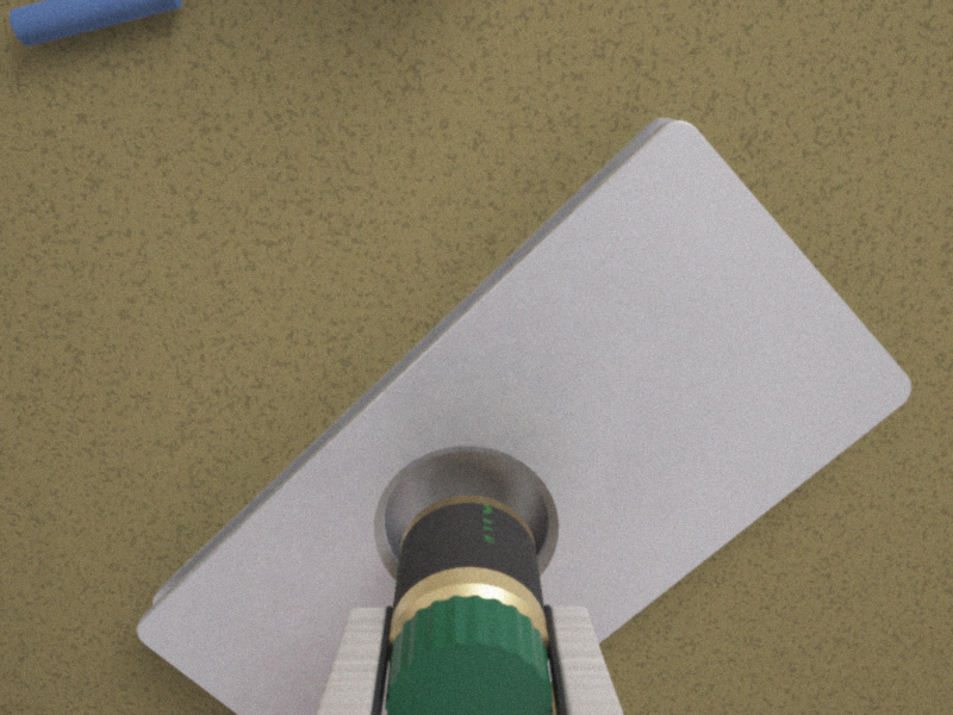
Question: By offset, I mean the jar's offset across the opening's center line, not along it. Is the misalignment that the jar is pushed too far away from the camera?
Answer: Yes
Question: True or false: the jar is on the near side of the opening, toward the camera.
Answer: False
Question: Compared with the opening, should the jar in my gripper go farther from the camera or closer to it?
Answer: It should go closer to the camera.
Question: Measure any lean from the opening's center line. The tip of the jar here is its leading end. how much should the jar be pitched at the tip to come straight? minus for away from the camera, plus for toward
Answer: -2°
